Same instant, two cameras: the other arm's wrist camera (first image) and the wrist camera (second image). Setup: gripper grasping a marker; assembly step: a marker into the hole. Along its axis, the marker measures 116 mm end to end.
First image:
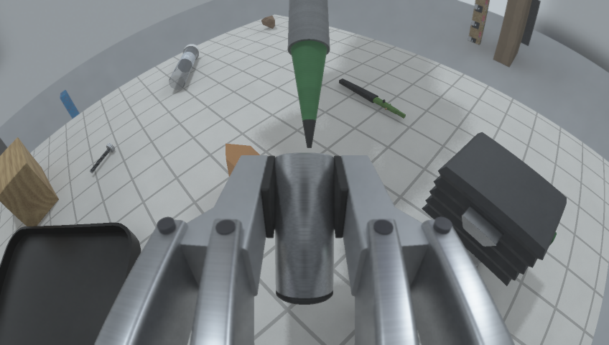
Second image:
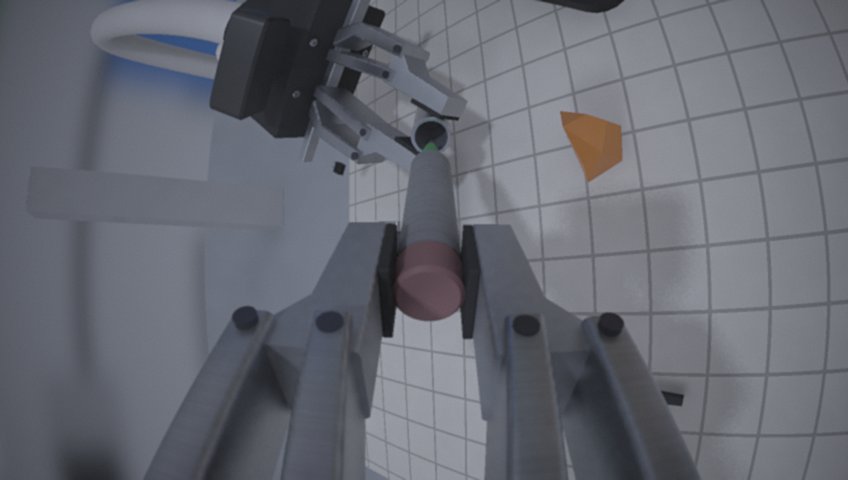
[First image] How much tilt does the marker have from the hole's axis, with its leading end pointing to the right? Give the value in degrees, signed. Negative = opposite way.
0
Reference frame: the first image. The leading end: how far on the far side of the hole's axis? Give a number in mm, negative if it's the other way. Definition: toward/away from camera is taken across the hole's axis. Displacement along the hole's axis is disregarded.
0.7
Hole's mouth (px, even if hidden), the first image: (304, 156)
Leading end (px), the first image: (309, 147)
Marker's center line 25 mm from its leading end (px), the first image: (309, 80)
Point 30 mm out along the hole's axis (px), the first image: (304, 75)
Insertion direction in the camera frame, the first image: [0.00, 1.00, -0.09]
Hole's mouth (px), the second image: (431, 136)
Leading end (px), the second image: (431, 142)
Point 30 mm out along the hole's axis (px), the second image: (430, 156)
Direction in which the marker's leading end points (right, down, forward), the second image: [0.02, -0.52, 0.86]
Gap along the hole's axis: 3.3 mm
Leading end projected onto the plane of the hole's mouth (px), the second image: (431, 140)
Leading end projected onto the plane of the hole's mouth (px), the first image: (309, 157)
